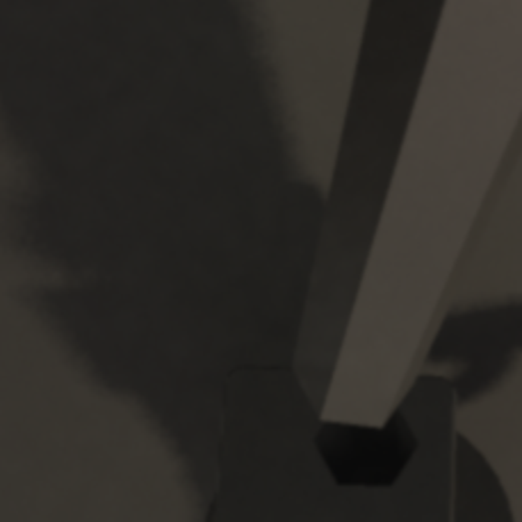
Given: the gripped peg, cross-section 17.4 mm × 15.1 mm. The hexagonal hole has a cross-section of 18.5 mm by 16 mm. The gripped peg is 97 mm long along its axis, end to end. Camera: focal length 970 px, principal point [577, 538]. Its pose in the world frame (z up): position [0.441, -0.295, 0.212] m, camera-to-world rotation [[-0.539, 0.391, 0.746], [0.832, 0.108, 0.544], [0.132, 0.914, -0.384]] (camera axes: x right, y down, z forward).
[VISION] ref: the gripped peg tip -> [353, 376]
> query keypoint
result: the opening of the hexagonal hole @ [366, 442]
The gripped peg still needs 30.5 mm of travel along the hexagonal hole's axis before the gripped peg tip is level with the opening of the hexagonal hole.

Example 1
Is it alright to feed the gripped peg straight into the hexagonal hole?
Not yet. Swing the gripped peg's rear end 14 deg left and 3 deg towards the camera, pivoting on its leading end. Then slide it straight in.

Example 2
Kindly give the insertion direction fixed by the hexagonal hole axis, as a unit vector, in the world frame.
[0.88, 0.43, -0.19]

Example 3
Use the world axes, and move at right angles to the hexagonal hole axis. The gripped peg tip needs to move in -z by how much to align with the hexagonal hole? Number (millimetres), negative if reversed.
0.0

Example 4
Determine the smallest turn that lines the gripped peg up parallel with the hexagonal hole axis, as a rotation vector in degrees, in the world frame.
[0, 5, 13]
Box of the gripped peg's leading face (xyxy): [295, 327, 409, 426]
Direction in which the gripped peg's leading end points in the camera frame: [-0.36, 0.30, 0.88]
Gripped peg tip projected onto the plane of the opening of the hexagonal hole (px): [366, 442]
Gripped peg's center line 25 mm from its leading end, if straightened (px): [337, 298]
